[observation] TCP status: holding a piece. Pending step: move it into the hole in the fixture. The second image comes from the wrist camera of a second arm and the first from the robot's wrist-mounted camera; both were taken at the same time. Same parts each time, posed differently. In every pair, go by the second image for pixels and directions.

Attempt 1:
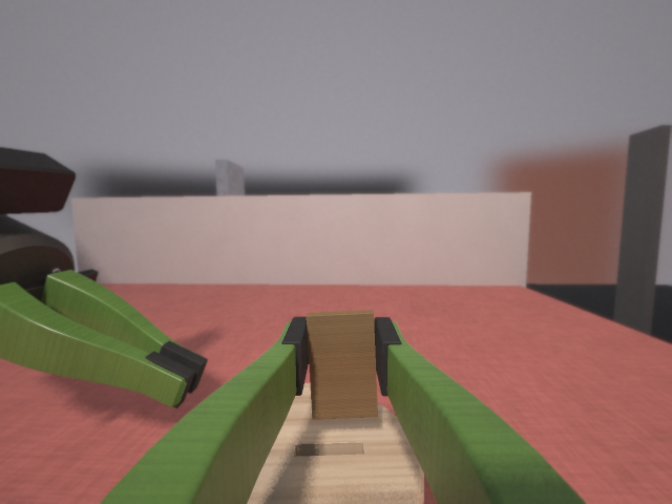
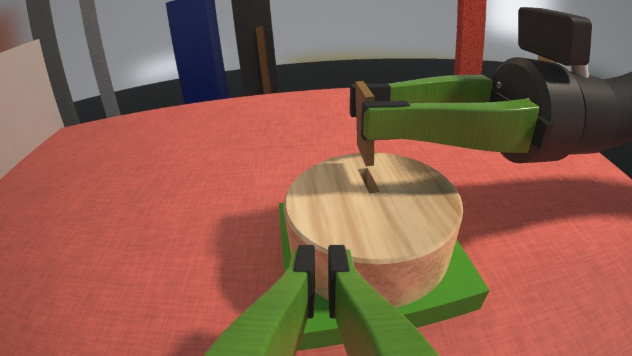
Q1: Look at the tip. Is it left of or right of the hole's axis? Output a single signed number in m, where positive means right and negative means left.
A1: -0.0024

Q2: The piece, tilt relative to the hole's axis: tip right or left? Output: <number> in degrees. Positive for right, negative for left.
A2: +1

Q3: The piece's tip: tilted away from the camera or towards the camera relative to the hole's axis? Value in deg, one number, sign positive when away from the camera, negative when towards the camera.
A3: +3

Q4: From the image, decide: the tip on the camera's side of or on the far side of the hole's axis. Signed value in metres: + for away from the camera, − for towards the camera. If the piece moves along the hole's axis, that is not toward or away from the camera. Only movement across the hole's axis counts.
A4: +0.0062

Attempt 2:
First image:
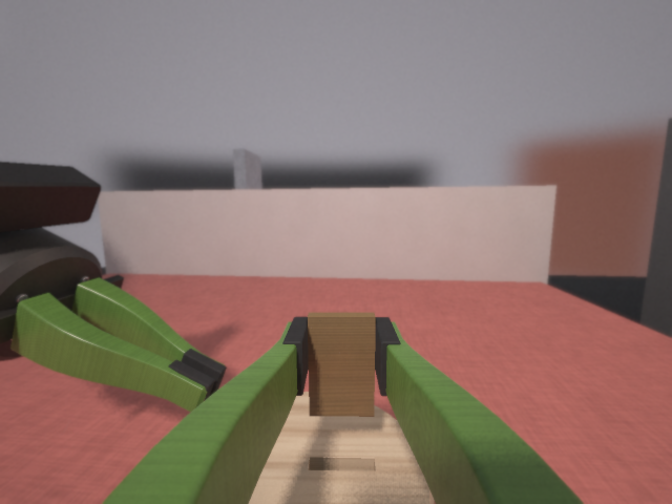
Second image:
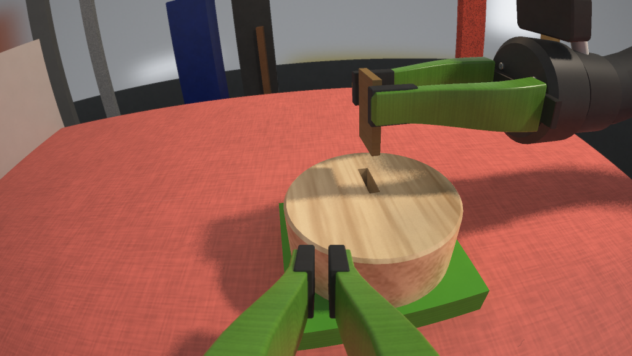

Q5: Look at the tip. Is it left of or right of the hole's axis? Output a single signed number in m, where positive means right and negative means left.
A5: 0.0000

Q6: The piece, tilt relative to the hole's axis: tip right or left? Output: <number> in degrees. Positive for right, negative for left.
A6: 0

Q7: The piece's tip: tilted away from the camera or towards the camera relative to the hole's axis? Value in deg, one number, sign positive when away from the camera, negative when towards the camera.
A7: 0

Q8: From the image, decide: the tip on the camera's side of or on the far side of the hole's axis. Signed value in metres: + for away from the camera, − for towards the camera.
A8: 0.0000

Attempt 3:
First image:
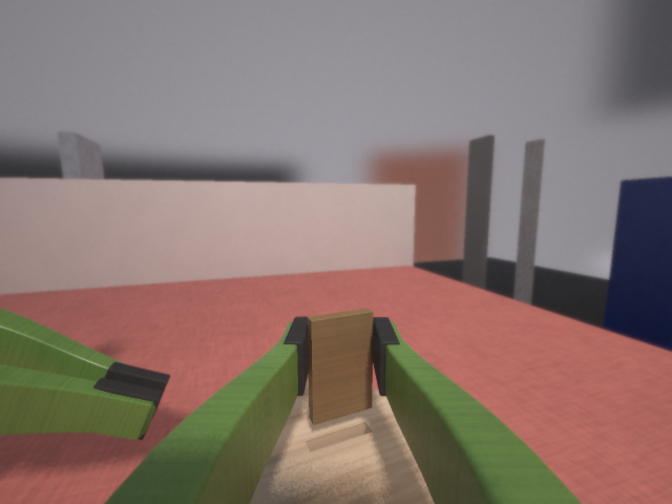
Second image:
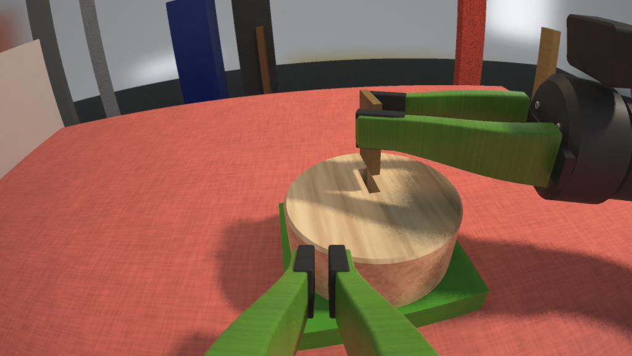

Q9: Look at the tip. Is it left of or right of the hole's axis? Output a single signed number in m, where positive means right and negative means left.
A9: +0.0003

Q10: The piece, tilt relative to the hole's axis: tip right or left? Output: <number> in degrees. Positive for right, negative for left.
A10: 0

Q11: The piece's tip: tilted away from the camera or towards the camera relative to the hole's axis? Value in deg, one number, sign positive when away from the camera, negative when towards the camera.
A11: 0

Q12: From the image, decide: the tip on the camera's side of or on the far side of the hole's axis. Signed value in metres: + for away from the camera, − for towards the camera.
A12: +0.0007

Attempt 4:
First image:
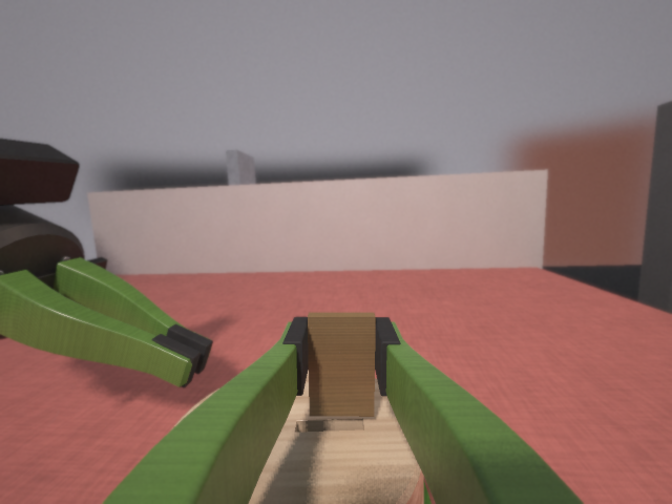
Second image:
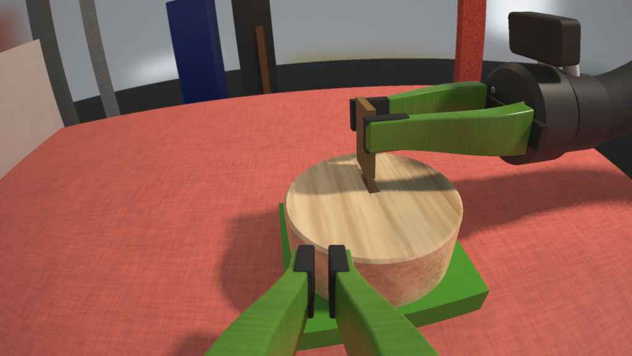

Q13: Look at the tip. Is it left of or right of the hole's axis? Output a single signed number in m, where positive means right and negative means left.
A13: -0.0020

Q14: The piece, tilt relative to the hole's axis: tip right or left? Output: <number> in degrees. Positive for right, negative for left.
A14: +1

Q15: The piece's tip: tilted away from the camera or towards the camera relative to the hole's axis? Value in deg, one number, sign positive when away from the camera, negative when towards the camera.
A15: -2

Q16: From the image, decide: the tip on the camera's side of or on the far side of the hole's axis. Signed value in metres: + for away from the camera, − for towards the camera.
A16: +0.0049
